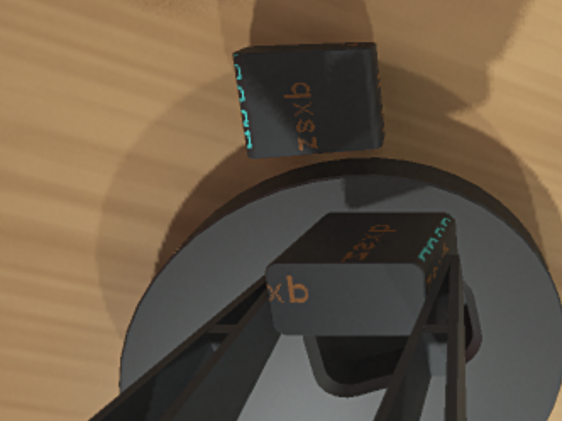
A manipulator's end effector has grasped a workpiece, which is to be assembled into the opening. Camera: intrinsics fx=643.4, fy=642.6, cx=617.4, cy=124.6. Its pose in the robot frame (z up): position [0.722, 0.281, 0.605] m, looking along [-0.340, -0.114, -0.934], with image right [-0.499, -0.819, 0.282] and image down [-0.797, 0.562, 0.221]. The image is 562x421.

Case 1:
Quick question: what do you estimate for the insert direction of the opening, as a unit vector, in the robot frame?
[0.00, 0.00, -1.00]
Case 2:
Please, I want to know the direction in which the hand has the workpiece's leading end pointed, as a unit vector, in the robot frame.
[-0.13, -0.25, -0.96]
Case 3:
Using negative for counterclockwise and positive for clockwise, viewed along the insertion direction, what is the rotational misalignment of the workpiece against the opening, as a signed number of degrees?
+7.4°
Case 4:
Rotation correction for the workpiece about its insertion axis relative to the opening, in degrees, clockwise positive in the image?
-7.4
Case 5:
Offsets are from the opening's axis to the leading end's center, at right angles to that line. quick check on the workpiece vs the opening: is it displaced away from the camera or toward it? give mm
toward the camera, 29 mm
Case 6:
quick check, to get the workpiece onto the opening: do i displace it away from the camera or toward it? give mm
away from the camera, 29 mm
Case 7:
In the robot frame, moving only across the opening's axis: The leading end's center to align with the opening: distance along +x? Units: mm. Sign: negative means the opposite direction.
-24
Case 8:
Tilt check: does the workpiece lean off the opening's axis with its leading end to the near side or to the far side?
Near side
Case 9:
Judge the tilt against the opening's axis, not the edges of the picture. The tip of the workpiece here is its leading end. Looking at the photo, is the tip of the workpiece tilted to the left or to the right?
To the right.
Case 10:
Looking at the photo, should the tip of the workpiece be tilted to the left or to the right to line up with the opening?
To the left.
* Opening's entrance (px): x=396, y=336
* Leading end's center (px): x=391, y=243
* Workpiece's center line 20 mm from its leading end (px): x=351, y=294
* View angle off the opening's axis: 30.1°
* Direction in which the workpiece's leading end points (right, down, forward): [0.00, -0.25, 0.97]
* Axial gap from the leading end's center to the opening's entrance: 14 mm
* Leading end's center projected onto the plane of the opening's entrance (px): x=394, y=218
